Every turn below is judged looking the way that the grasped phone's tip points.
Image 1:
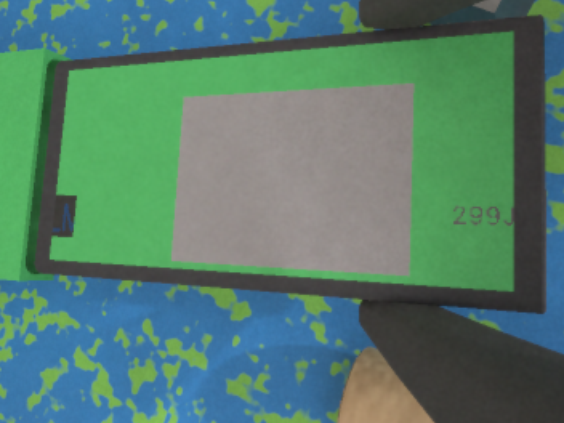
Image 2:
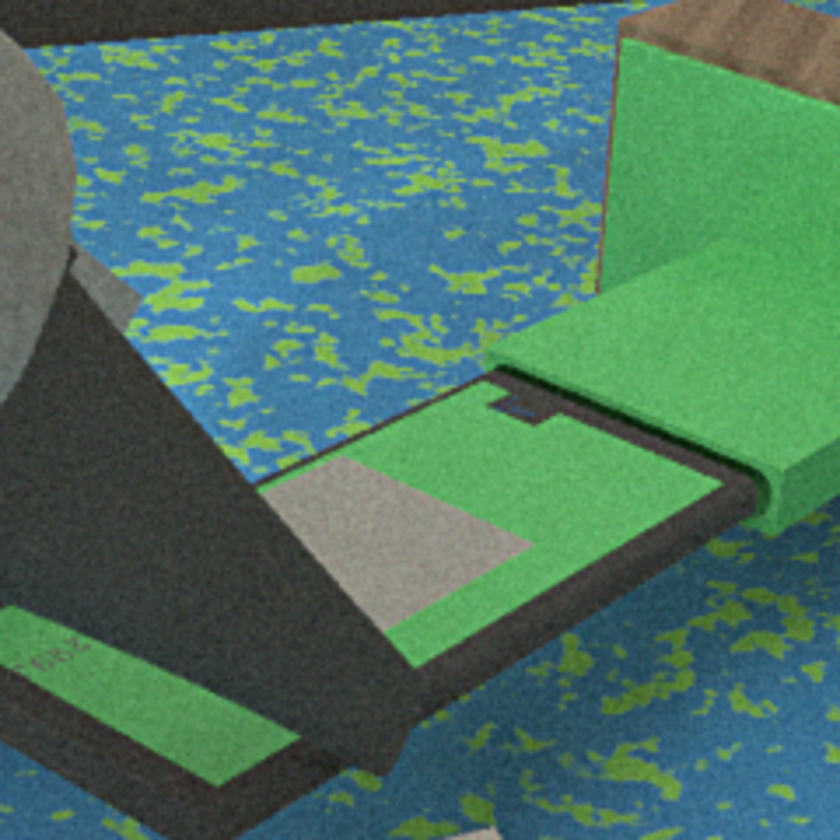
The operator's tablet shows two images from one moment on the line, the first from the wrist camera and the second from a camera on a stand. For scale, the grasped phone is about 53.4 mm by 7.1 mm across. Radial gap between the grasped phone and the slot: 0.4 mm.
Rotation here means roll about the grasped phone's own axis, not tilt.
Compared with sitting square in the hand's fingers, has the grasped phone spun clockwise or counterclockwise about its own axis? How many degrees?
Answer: 9° clockwise
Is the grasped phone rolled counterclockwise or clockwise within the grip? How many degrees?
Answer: 9° clockwise
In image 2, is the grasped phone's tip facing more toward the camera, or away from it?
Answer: away
